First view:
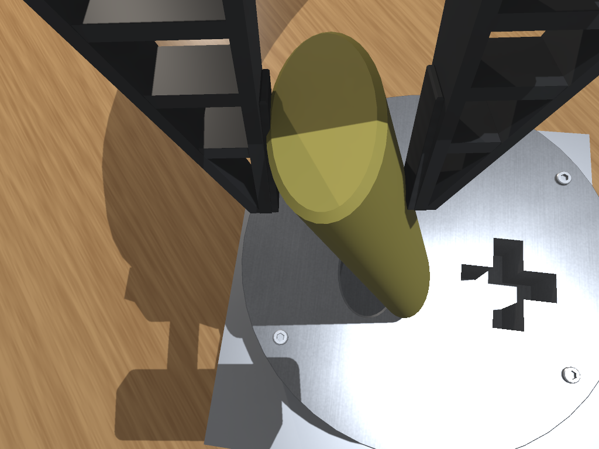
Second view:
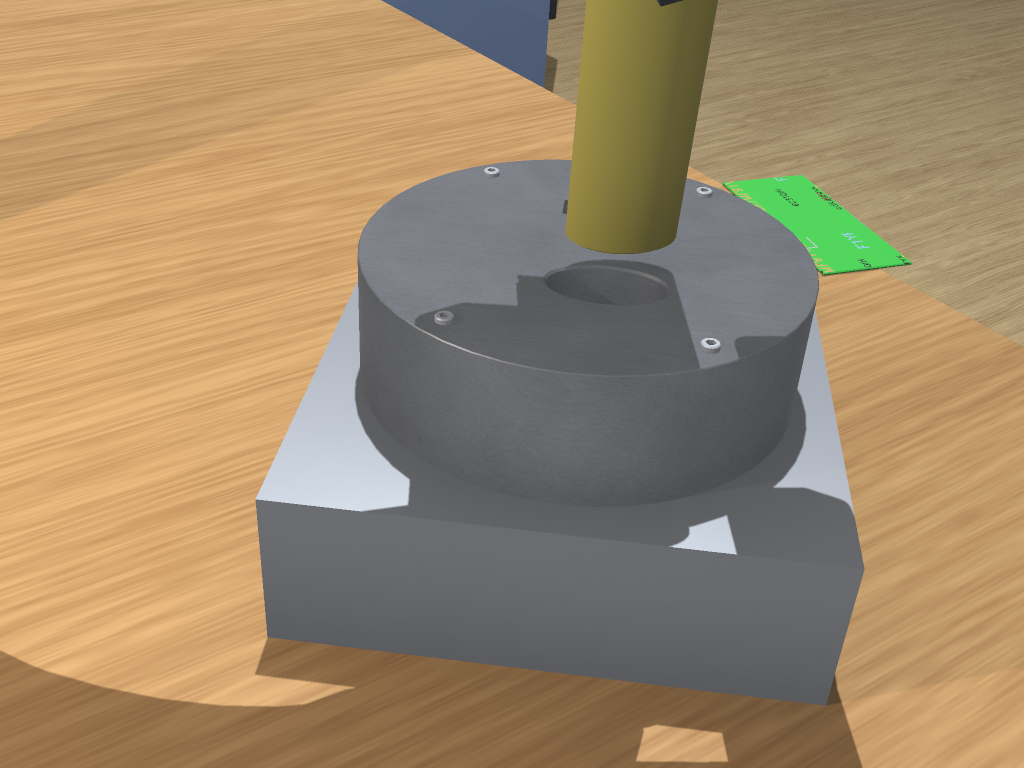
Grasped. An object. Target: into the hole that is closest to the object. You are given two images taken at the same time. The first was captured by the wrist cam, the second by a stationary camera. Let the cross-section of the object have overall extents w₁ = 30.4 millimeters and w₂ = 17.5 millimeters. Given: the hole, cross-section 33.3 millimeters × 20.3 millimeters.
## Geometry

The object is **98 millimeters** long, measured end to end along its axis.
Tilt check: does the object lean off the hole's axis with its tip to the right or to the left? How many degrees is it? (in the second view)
Left, 1°
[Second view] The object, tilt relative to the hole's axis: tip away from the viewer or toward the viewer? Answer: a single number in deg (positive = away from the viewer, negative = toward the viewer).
13
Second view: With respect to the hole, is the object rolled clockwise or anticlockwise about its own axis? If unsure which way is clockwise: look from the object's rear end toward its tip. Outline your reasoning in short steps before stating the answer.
Across its tip, its midline runs from x=570, y=235 to x=670, y=237
Matched to the hole, that would run from x=570, y=230 to x=670, y=241
So it's rolled about 8° anticlockwise
Answer: Anticlockwise
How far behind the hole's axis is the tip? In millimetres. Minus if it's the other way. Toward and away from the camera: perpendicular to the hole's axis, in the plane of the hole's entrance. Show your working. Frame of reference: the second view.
The second view: tip at x=620, y=236, hole at x=606, y=284
The first view: tip at x=402, y=271, hole at x=369, y=267
Let g be the gap along the axis, d the offset away from the second view's camera, and s the offset to the right in the second view
s ≈ 2.2 mm
In the second view it looks 13.5 mm out along the axis: 0.88 g + 0.48 d = 13.5
In the first view it looks 10.4 mm across the axis (right is positive): 0.99 d + 0.16 s = 10.4
Solving: g = 9.8 mm, d = 10.1 mm
Answer: 10.1
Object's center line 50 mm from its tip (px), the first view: x=377, y=224
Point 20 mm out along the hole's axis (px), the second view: x=614, y=217
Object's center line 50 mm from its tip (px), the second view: x=641, y=77
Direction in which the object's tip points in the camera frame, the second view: [-0.04, 0.68, 0.73]
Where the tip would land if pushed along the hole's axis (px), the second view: x=616, y=267
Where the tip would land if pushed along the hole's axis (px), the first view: x=398, y=277
